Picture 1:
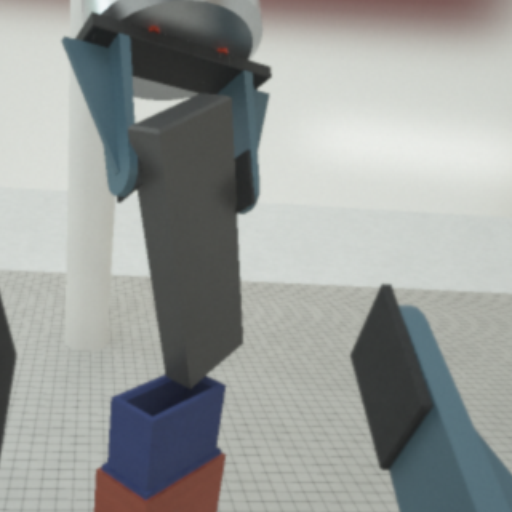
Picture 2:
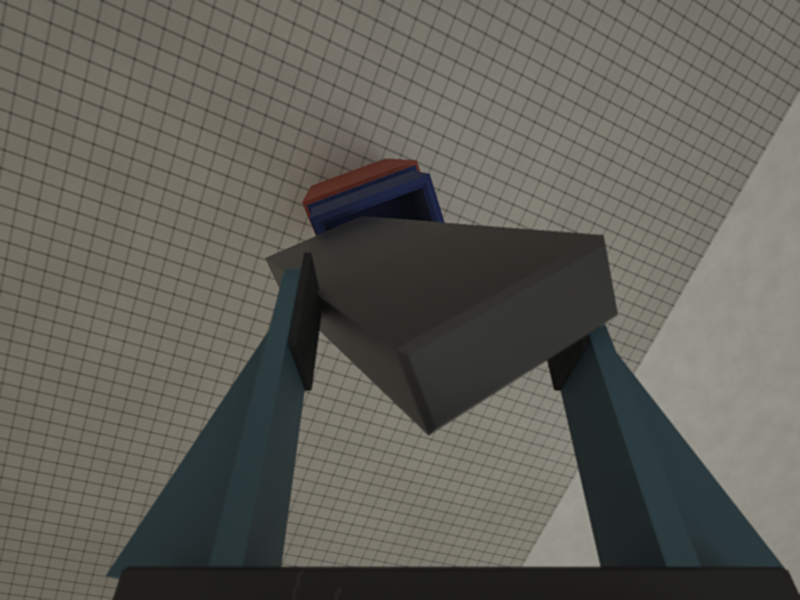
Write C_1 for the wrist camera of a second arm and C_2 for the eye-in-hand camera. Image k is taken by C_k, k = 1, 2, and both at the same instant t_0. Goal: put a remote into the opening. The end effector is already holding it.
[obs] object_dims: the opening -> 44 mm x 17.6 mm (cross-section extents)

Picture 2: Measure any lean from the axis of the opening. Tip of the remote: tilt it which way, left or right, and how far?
16° to the right
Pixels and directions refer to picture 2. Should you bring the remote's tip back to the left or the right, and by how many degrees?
The right, 16°
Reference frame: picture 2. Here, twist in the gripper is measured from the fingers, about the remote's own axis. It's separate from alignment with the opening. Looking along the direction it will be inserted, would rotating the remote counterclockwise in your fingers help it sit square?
No
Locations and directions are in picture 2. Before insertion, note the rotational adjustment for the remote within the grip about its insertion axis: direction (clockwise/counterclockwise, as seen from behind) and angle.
Clockwise, 21°
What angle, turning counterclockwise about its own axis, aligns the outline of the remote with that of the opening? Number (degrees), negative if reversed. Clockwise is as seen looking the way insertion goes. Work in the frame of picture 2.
0
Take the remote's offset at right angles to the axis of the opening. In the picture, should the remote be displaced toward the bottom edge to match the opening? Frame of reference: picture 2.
No
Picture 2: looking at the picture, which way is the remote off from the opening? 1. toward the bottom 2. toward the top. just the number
1
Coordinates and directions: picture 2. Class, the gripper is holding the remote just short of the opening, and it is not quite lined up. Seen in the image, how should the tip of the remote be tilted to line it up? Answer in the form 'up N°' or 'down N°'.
up 5°
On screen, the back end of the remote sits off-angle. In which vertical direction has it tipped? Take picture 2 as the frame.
Up
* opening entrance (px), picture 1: (170, 390)
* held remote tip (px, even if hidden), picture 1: (205, 361)
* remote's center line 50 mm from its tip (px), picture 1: (197, 276)
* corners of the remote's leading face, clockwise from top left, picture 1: (169, 377), (219, 337), (240, 345), (190, 388)
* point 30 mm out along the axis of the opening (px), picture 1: (176, 333)
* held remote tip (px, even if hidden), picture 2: (321, 254)
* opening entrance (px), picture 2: (380, 226)
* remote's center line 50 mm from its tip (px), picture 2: (365, 271)
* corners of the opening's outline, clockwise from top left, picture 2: (323, 224), (423, 187), (435, 227), (339, 263)
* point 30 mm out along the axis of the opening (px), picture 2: (390, 238)
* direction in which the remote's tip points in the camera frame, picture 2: [-0.42, -0.20, 0.89]
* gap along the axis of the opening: 7.2 mm
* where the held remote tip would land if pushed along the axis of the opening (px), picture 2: (322, 250)
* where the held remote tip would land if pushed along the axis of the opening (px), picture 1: (203, 374)
